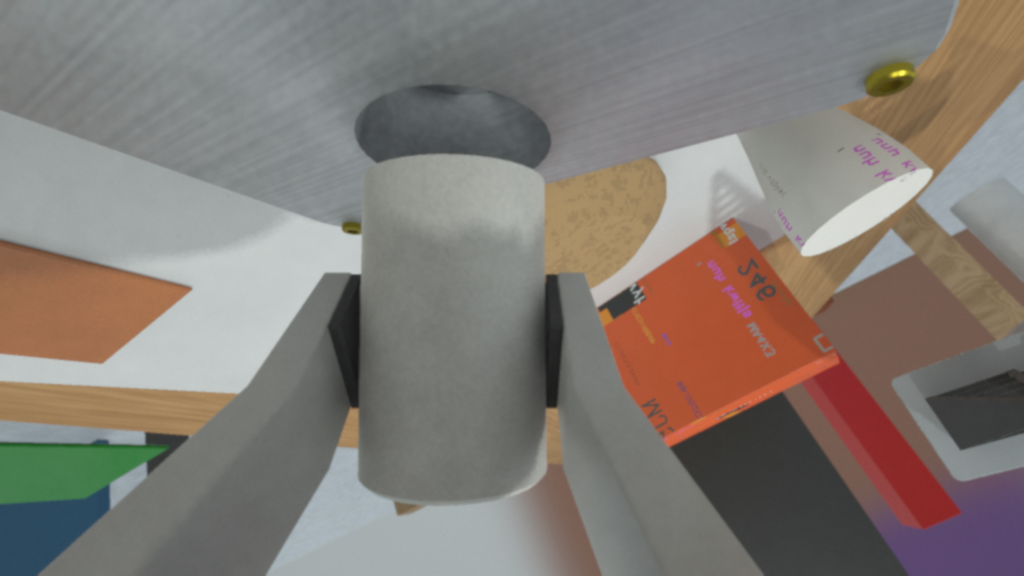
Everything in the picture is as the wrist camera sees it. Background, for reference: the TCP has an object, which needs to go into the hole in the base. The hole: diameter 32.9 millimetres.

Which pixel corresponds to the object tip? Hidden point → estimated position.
[455, 184]
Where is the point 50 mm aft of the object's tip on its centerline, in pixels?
[454, 468]
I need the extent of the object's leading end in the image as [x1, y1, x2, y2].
[362, 154, 543, 205]
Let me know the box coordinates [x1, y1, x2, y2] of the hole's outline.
[354, 84, 550, 186]
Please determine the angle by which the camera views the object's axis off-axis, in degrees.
74°
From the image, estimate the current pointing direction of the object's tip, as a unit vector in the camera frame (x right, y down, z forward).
[0.00, -1.00, 0.07]
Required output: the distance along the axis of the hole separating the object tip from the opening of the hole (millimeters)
4.6 mm
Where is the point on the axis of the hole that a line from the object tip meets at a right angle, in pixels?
[454, 169]
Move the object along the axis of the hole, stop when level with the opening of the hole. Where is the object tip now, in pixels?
[456, 161]
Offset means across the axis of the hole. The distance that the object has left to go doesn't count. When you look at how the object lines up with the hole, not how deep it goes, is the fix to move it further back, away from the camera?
No
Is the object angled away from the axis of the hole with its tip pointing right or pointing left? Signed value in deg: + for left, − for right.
1
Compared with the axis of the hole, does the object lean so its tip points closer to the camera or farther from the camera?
Closer
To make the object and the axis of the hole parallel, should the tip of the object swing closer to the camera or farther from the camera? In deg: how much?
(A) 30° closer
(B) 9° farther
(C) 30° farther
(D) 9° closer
B
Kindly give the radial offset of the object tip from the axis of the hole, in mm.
5.7 mm
